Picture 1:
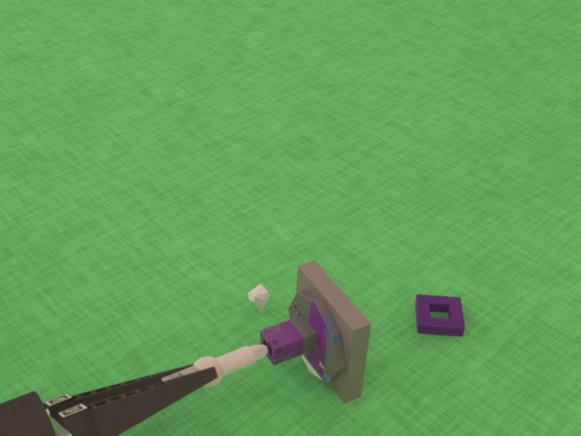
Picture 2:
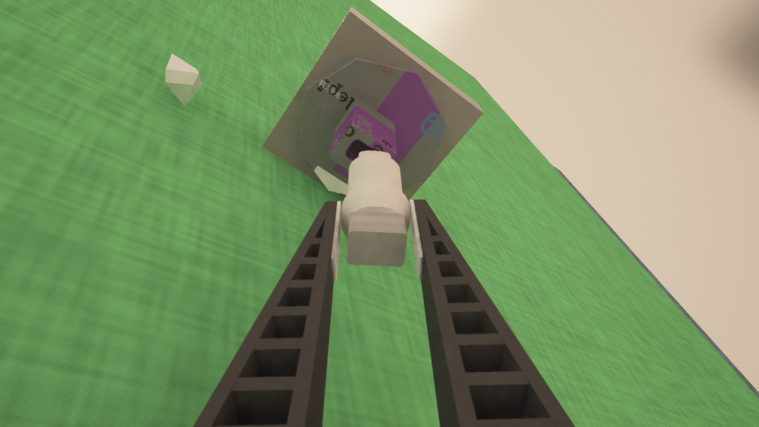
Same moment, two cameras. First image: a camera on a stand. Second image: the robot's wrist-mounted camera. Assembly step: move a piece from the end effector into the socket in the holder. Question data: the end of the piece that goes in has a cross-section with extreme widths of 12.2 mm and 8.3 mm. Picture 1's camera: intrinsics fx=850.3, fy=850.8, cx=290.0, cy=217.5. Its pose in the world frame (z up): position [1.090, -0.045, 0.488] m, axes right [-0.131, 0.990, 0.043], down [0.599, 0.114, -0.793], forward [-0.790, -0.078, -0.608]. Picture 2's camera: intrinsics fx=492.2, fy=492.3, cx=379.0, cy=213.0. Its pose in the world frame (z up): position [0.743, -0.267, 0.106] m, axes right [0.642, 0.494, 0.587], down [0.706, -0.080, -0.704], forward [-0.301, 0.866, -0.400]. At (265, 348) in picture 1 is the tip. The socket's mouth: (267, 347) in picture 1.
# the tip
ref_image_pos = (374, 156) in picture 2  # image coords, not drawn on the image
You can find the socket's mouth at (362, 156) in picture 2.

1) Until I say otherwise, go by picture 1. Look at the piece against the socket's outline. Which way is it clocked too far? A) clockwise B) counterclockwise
B
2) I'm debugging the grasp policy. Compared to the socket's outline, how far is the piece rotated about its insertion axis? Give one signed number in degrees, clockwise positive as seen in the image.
-32.0°
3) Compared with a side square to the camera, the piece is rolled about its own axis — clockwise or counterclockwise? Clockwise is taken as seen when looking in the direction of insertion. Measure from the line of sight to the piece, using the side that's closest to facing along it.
Clockwise
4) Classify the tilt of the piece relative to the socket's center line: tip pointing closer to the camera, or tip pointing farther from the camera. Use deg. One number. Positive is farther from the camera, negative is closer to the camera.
1.2
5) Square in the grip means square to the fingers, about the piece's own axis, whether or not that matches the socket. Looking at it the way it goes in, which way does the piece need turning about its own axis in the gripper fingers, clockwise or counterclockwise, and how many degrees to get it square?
4.6° counterclockwise
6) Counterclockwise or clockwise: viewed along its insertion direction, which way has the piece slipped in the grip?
It has slipped clockwise in the grip.
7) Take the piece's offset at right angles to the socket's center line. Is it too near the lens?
Yes
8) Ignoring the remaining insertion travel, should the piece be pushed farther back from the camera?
Yes.
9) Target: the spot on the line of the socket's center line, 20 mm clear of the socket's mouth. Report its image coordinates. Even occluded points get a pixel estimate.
(242, 357)
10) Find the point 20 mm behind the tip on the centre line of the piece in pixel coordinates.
(241, 358)
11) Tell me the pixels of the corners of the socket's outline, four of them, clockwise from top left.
(263, 338), (271, 349), (271, 357), (262, 346)
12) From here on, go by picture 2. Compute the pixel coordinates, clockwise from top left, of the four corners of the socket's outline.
(356, 139), (382, 156), (369, 172), (343, 155)
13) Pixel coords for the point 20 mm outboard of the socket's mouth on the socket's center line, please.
(361, 177)
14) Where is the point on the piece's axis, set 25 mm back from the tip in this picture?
(374, 185)
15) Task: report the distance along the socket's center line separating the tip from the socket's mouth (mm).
2.8
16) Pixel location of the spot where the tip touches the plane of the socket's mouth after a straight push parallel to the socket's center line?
(374, 153)
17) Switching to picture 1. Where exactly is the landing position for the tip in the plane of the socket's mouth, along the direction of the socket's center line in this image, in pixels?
(269, 347)
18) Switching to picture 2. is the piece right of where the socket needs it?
yes
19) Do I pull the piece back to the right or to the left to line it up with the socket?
left
